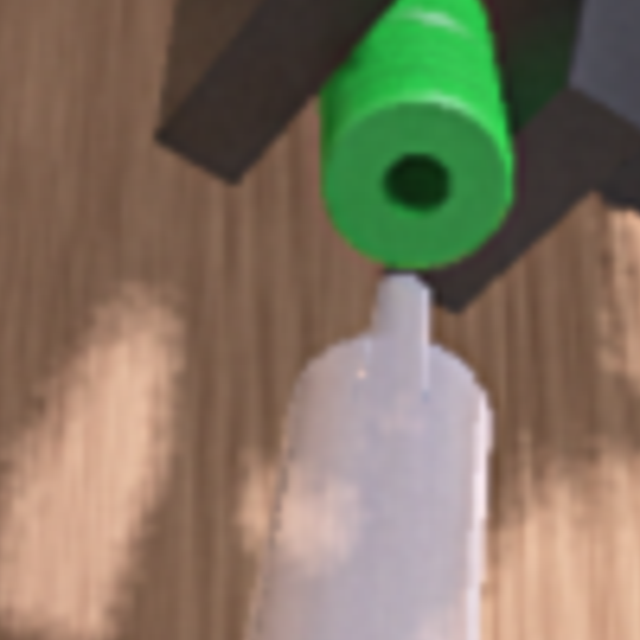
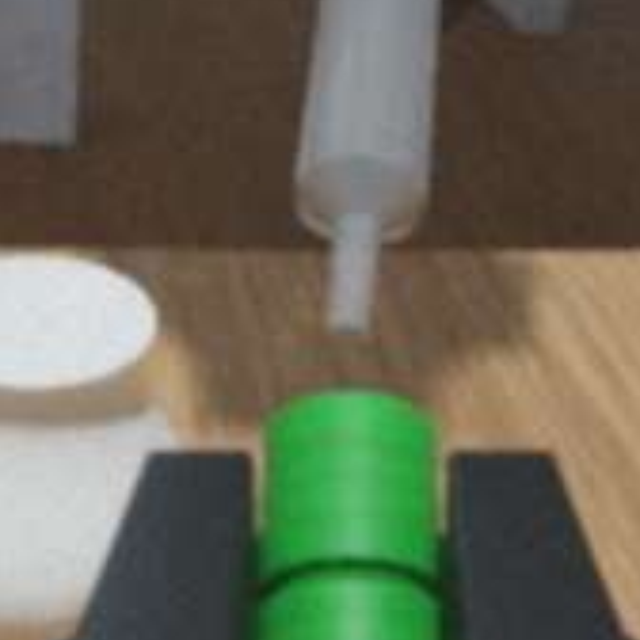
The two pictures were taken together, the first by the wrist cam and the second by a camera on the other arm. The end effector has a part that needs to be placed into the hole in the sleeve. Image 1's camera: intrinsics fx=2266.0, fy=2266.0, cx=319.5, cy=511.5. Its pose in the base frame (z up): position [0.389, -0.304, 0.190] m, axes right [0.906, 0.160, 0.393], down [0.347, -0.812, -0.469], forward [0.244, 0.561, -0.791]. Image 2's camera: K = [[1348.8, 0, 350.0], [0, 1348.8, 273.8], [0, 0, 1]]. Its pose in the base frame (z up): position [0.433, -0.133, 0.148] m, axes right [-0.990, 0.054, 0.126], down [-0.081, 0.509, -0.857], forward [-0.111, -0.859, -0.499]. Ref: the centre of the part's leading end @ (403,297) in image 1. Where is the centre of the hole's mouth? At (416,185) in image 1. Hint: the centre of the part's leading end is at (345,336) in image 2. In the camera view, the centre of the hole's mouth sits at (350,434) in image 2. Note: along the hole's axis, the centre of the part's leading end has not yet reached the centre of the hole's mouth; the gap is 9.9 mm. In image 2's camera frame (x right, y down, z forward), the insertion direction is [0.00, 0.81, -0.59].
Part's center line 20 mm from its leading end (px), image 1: (380,484)
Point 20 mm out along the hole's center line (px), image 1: (432,347)
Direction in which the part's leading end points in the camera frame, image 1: [0.09, -0.56, 0.82]
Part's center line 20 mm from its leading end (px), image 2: (365,148)
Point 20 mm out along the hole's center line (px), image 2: (350,210)
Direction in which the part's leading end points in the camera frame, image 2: [-0.08, 0.77, -0.63]
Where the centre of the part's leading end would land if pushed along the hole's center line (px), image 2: (345,453)
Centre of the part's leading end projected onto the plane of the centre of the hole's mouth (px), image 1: (397,221)

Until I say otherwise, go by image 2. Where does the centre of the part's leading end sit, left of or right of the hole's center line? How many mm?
0.3 mm left

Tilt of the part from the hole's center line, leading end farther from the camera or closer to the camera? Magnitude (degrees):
3° closer

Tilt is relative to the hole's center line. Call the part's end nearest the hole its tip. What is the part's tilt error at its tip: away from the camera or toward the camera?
The tip is off by 3° toward the camera.

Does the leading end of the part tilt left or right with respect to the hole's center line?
Left

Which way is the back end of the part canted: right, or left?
It's canted right.

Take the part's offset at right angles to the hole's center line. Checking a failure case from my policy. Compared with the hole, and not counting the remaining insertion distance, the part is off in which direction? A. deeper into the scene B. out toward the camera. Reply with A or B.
A
